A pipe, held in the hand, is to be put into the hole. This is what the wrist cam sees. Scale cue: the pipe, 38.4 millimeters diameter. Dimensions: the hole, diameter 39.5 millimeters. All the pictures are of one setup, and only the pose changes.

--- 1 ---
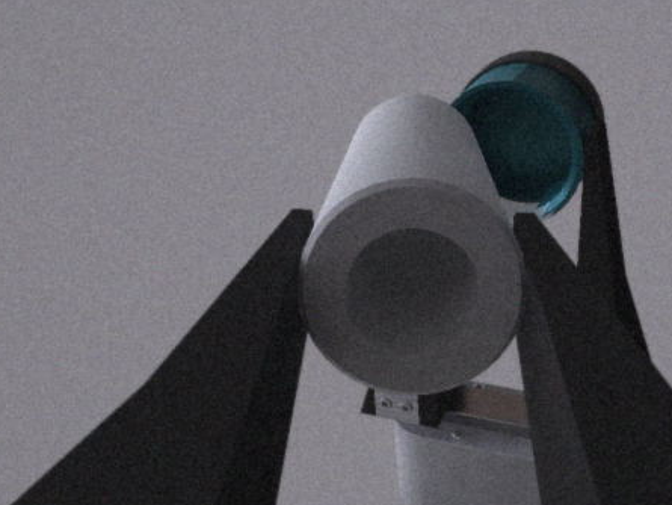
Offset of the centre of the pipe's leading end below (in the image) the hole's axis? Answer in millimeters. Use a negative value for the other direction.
-1
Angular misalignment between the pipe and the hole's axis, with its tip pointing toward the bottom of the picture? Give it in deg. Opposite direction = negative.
9
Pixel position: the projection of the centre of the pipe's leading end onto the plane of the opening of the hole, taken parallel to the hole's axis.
(429, 144)
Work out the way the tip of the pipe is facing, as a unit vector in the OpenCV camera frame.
[-0.03, -0.26, 0.97]

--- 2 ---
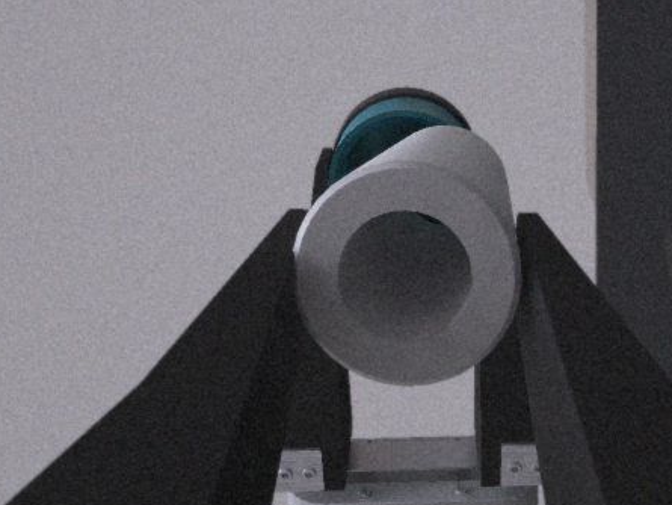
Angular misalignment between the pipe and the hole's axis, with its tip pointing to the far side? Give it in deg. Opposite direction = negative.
8
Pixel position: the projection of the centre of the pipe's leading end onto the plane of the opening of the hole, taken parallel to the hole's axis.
(443, 185)
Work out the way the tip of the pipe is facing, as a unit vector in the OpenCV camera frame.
[0.06, -0.16, 0.99]

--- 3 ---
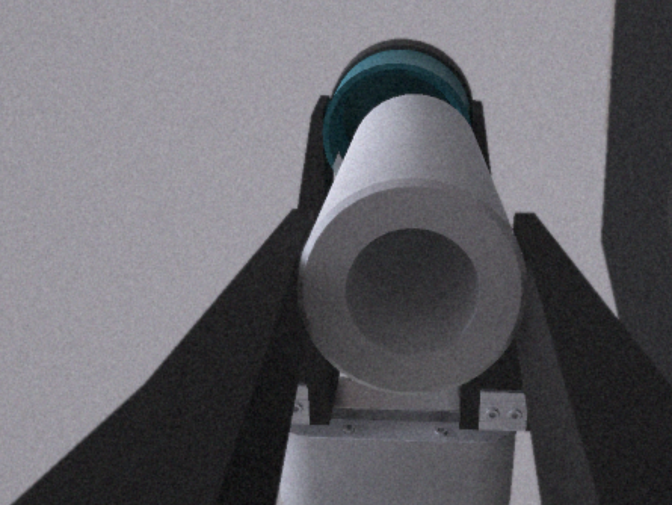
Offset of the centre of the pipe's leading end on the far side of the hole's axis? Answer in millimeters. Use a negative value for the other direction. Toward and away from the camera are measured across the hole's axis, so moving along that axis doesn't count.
2
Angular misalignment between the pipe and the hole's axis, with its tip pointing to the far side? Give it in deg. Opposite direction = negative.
7
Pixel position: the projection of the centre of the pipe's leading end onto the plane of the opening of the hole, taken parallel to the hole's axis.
(416, 146)
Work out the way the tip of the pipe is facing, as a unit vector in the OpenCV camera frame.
[-0.03, -0.26, 0.97]
